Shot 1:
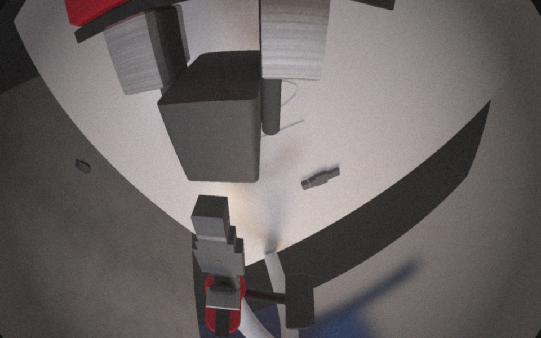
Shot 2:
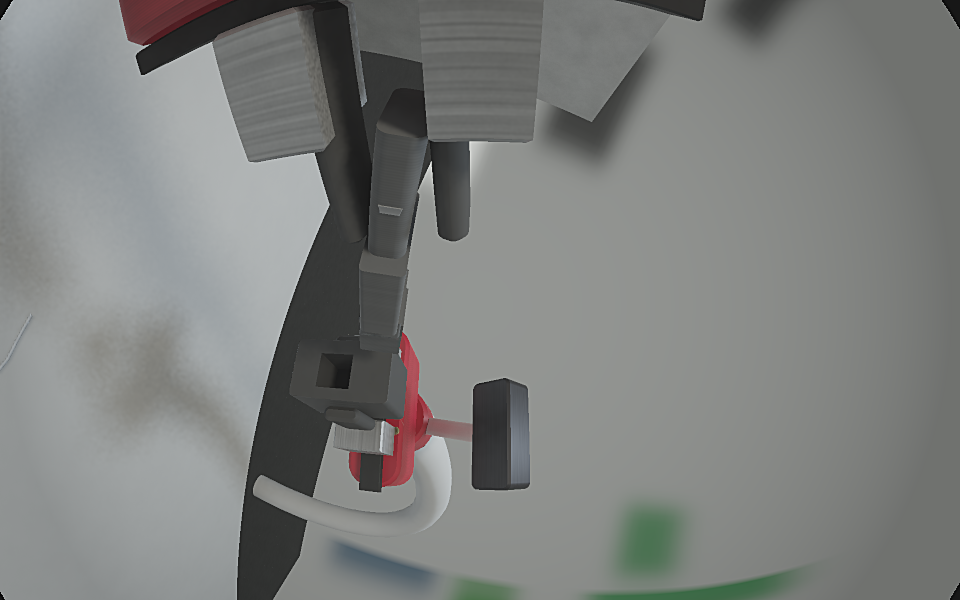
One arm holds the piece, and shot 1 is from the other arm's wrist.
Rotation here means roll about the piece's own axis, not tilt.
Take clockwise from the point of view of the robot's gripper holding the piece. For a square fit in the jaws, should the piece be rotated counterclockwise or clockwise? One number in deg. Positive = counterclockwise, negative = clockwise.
-0.3
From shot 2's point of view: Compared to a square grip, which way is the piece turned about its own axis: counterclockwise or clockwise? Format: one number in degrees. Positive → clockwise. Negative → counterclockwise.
-0.3
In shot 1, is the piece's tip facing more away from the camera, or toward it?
toward
